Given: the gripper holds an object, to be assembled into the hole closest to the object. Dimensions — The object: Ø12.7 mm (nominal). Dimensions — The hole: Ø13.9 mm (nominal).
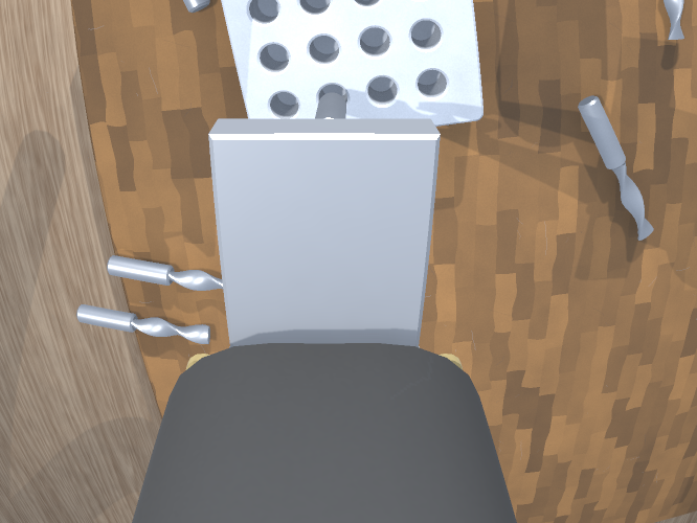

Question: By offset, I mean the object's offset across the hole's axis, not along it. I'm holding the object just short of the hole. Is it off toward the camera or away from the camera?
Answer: It's off toward the camera.
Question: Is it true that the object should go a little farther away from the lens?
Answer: Yes
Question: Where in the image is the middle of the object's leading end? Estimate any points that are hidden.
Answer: [332, 105]
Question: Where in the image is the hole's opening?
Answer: [332, 98]
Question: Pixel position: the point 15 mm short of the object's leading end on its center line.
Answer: [331, 114]
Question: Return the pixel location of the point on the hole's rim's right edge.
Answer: [347, 101]
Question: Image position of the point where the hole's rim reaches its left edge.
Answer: [318, 96]
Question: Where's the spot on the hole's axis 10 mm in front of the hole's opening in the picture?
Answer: [331, 105]
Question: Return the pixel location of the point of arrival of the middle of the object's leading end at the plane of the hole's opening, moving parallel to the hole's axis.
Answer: [333, 96]
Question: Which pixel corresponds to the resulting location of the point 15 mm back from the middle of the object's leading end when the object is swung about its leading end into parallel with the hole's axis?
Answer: [330, 116]
